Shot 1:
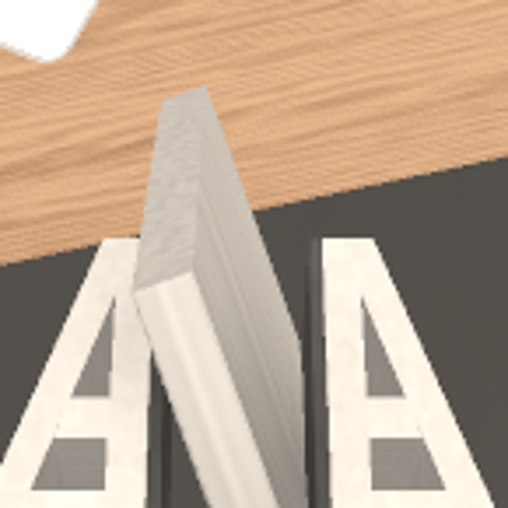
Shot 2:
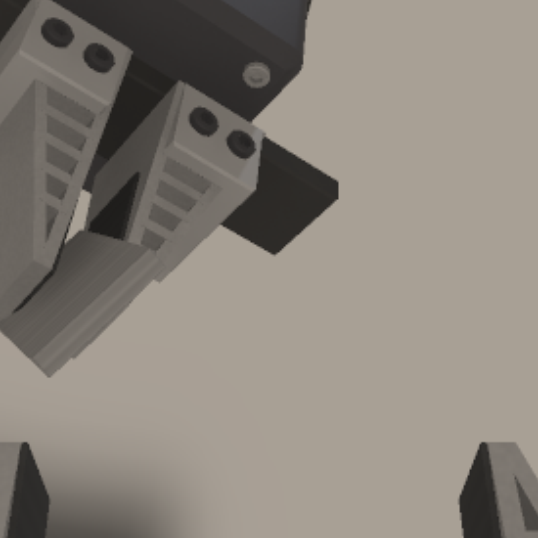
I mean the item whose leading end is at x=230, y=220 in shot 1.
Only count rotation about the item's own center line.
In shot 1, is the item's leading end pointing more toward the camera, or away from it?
Away
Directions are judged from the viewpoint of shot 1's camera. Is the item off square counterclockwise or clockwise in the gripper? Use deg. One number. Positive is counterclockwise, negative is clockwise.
20.0
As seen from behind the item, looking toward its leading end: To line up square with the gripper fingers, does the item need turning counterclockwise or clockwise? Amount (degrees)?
Clockwise, 20.0°
